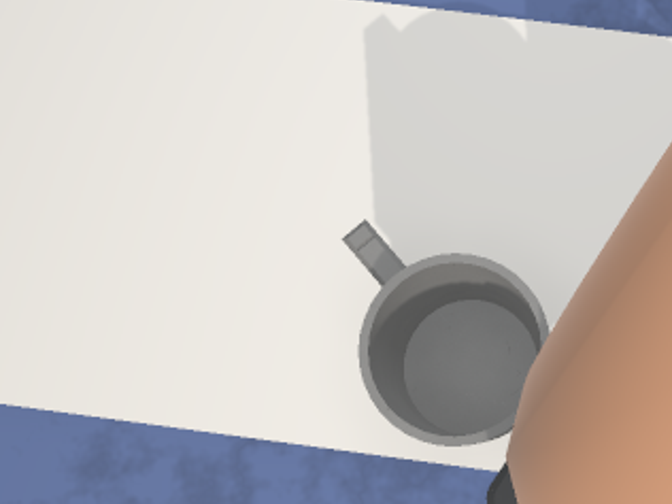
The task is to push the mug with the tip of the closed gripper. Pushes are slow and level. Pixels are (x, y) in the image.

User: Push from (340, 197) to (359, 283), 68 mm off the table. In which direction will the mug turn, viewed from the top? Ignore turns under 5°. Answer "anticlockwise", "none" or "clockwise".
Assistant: anticlockwise
